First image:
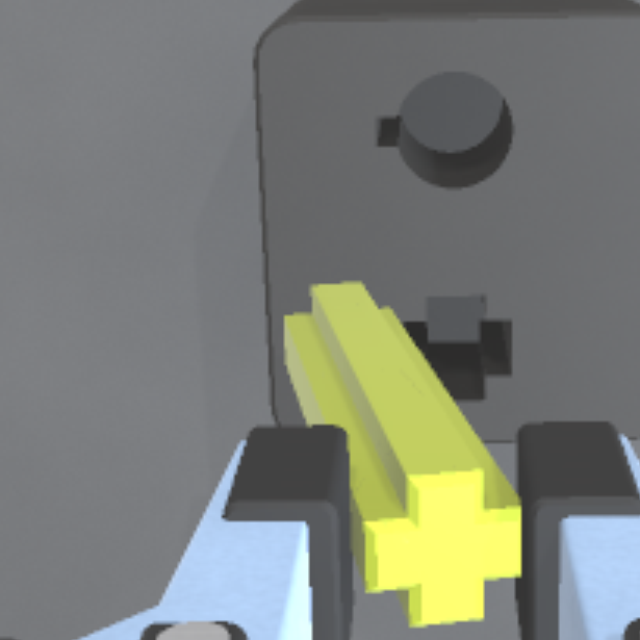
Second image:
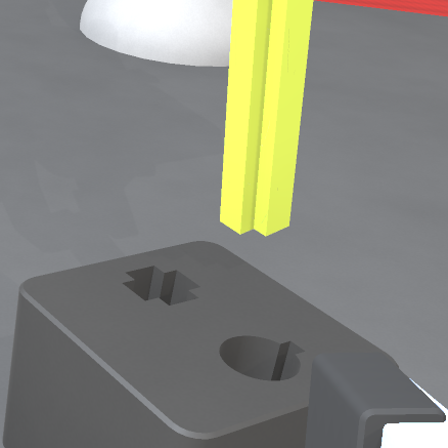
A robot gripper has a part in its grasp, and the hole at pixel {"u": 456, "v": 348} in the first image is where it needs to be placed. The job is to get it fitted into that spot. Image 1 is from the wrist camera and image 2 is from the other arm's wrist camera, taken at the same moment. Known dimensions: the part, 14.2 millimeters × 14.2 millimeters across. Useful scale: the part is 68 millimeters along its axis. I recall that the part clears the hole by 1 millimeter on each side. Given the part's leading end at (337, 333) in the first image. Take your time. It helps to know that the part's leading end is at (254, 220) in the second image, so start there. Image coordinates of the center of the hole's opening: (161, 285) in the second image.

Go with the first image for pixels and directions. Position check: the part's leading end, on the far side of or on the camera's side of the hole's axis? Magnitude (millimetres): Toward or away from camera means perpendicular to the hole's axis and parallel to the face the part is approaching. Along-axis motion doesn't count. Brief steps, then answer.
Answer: The first image: leading end at (337, 333), hole at (456, 348)
The second image: leading end at (254, 220), hole at (161, 285)
Let g be the gap along the axis, d the offset away from the first image's camera, and s the offset to the right in the first image
s ≈ -16.7 mm
In the first image it looks -3.1 mm out along the axis: 0.32 g + 0.94 d + 0.12 s = -3.1
In the second image it looks 17.8 mm out along the axis: 0.88 g + 0.37 d - 0.3 s = 17.8
Solving: g = 17.5 mm, d = -7.1 mm
=> Camera's side, 7.1 mm
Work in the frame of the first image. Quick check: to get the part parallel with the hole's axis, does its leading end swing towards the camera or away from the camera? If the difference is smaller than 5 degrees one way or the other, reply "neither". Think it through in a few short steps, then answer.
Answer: Leading end at (337, 333)
50 mm back along its center line: (407, 473)
If it were straight, that would be at (306, 489)
The difference has a component of 17.0 px towards the camera
At about 9.33 px/mm, that's 17.0 / 9.33 = 1.8 mm
Its rear end leans asin(1.8 / 50) = 2° that way, so its leading end points away from the camera
=> neither
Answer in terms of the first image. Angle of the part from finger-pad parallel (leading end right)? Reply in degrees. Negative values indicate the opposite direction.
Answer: -12
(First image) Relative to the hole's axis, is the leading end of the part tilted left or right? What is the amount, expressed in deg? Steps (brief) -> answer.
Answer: Leading end at (337, 333)
50 mm back along its center line: (407, 473)
If it were straight, that would be at (306, 489)
The difference has a component of 100.1 px right
At about 10.15 px/mm, that's 100.1 / 10.15 = 9.9 mm
Its rear end leans asin(9.9 / 50) = 11° that way, so its leading end points left
=> Left, 11 degrees
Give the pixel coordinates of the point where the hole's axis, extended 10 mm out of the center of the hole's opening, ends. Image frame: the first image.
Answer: (457, 371)
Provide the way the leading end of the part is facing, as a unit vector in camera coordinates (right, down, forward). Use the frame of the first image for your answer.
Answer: [-0.19, -0.26, 0.95]
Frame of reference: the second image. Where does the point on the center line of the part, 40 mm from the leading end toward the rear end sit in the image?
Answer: (268, 51)
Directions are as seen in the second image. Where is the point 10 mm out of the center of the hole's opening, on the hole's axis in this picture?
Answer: (168, 246)
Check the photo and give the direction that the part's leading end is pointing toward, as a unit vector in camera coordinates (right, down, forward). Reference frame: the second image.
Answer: [0.09, 0.80, 0.59]
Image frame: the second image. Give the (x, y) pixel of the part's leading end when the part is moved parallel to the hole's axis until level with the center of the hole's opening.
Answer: (238, 288)
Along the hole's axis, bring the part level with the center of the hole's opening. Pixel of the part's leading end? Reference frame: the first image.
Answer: (344, 296)
